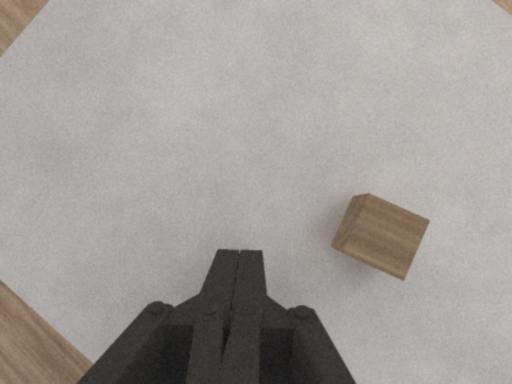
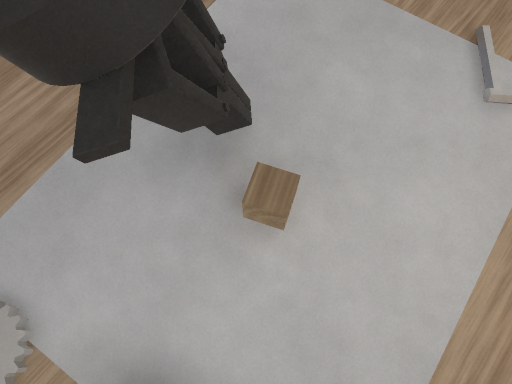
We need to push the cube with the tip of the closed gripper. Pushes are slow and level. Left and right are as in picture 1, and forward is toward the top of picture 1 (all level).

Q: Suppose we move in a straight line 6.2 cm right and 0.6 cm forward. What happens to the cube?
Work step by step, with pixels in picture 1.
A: The push goes from [240, 275] to [401, 260].
In picture 1, it goes mostly right.
The center of mass is at [375, 234].
The push's line passes below the center of mass.
Pushing right, below the center of mass, turns it counterclockwise.
Answer: It slides, and turns counterclockwise by about 65° (seen from above).
